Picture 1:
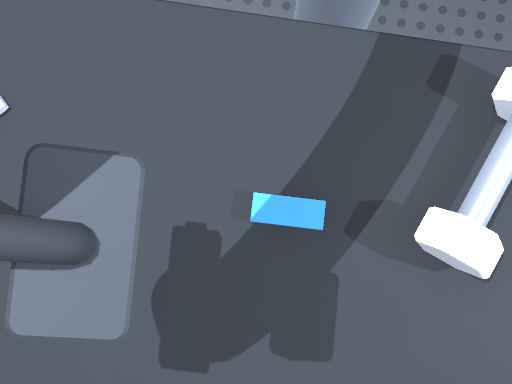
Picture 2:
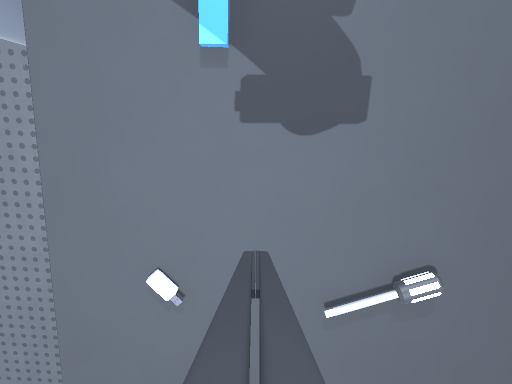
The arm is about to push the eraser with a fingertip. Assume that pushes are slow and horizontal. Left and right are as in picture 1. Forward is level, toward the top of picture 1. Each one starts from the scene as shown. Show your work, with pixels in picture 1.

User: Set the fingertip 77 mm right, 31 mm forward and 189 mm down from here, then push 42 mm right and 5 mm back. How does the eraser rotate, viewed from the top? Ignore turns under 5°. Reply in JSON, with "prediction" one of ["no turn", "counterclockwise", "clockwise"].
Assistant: Center of mass: (287, 211)
Path: (212, 202) to (262, 208)
The line of the push goes through the center of mass.
That leaves almost no lever to turn it.
Answer: {"prediction": "no turn"}

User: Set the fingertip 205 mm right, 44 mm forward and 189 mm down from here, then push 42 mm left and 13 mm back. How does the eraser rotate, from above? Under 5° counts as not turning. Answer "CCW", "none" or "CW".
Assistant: Center of mass: (287, 211)
Path: (364, 186) to (315, 202)
The line of the push goes through the center of mass.
That leaves almost no lever to turn it.
Answer: none

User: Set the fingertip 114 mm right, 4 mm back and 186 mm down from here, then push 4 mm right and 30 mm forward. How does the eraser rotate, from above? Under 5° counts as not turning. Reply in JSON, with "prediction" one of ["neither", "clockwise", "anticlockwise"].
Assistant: Center of mass: (287, 211)
Path: (256, 244) to (260, 207)
Looking along the push, its line passes 23 mm left of the center of mass.
Pushing on the left turns it clockwise.
Answer: {"prediction": "clockwise"}
